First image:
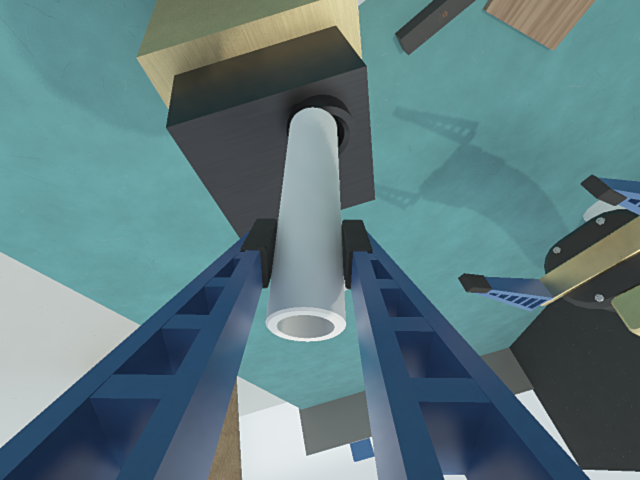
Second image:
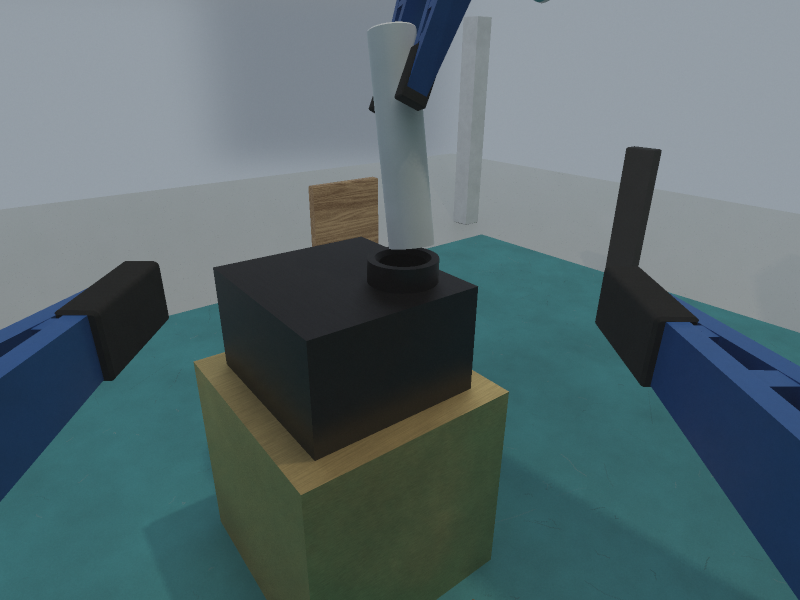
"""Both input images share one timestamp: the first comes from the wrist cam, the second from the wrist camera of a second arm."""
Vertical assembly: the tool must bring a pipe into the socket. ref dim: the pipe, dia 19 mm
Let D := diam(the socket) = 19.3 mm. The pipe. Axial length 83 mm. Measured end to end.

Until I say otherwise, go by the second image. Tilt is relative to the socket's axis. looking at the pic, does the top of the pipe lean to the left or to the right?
left
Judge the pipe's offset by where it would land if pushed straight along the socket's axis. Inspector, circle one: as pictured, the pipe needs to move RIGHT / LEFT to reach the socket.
Left
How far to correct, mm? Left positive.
3.5 mm
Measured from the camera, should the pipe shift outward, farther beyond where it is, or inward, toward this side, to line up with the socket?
Inward
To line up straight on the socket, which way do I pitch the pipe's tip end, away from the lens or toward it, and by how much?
Away from the lens, 12°
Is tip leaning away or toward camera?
toward
